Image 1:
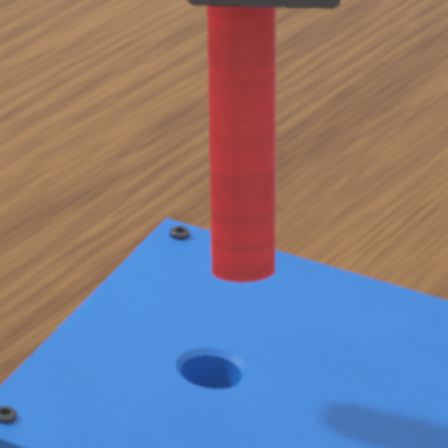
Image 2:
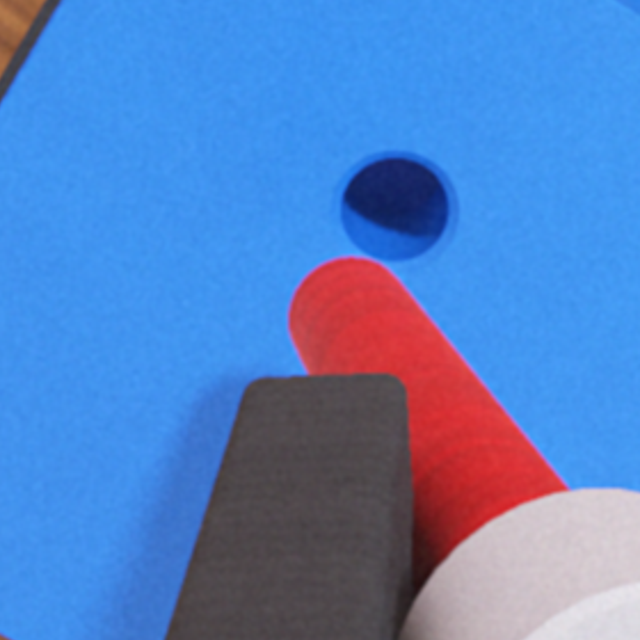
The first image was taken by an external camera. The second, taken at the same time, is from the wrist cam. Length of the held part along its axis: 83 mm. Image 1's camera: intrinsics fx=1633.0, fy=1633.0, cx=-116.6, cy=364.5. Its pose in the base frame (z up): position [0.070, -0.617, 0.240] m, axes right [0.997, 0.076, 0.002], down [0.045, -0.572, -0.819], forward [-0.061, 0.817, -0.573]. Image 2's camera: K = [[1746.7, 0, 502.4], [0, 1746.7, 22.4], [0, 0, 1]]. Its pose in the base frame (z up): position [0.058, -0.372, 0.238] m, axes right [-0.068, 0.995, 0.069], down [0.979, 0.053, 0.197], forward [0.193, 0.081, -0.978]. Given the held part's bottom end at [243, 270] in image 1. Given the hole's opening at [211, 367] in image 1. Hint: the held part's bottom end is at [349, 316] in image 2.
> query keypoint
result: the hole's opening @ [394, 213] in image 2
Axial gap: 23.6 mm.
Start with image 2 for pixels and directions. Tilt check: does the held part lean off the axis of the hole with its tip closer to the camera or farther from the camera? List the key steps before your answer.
Tip at [349, 316]
50 mm back along its center line: [481, 523]
If it were straight, that would be at [335, 615]
The difference has a component of 80.9 px closer to the camera
At about 15.11 px/mm, that's 80.9 / 15.11 = 5.4 mm
Its rear end leans asin(5.4 / 50) = 6° that way, so its tip points farther from the camera
=> farther
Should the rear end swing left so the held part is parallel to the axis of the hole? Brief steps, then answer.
Tip at [349, 316]
50 mm back along its center line: [481, 523]
If it were straight, that would be at [335, 615]
The difference has a component of 145.6 px right
At about 16.47 px/mm, that's 145.6 / 16.47 = 8.8 mm
Its rear end leans asin(8.8 / 50) = 10° that way, so its tip points left
=> yes
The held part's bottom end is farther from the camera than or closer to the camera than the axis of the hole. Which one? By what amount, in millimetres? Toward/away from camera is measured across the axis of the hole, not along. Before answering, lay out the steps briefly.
Image 2: tip at [349, 316], hole at [394, 213]
Image 1: tip at [243, 270], hole at [211, 367]
Let g be the gap along the axis, d the offset away from image 2's camera, and s the offset to the right in image 2
s ≈ -4.2 mm
In image 2 it looks 9.0 mm out along the axis: 0.3 g + 0.95 d + 0.04 s = 9.0
In image 1 it looks 17.5 mm out along the axis: 0.83 g + 0.12 d + 0.55 s = 17.5
Solving: g = 23.5 mm, d = 2.2 mm
=> farther, 2.2 mm
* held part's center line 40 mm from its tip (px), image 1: [241, 42]
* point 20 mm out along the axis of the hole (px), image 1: [225, 275]
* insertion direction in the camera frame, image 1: [0.00, 0.82, 0.57]
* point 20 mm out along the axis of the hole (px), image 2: [396, 280]
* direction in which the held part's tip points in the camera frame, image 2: [-0.25, -0.09, 0.96]
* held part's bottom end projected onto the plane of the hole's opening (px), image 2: [353, 232]
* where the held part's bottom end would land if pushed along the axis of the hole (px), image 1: [226, 381]
